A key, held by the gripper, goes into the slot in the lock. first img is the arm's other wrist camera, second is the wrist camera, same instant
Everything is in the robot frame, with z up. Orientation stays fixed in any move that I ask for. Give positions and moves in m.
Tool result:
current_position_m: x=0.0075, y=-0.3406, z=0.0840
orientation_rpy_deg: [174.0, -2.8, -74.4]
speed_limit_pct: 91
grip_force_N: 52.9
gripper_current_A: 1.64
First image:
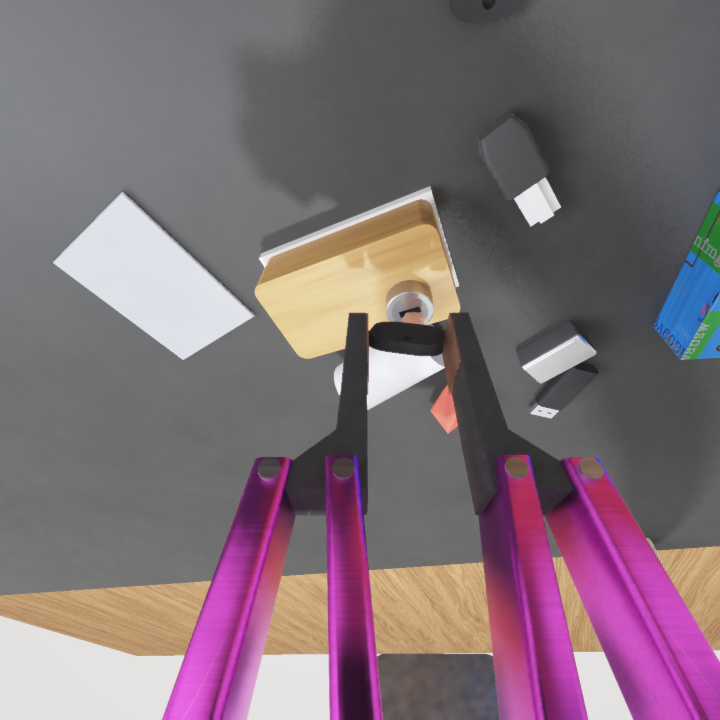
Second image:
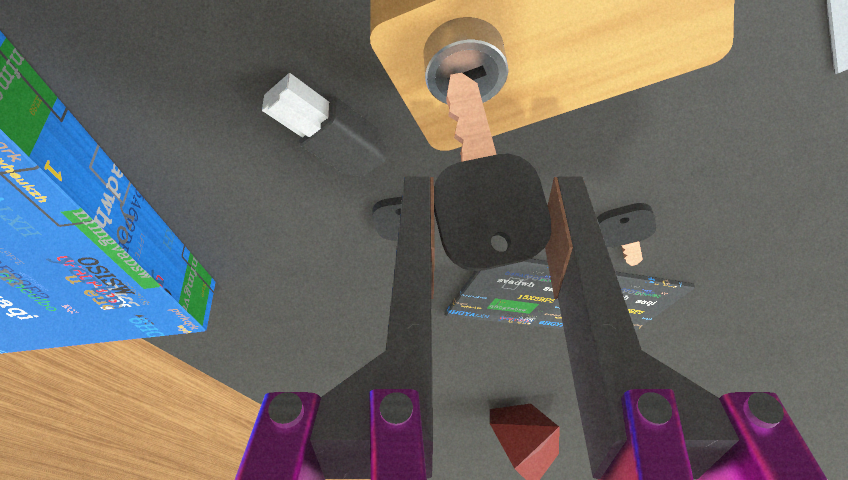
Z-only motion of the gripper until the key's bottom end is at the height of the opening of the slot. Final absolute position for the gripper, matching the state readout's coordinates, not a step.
x=0.0075, y=-0.3406, z=0.0831
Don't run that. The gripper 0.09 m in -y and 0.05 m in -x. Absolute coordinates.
x=-0.0425, y=-0.4306, z=0.0840
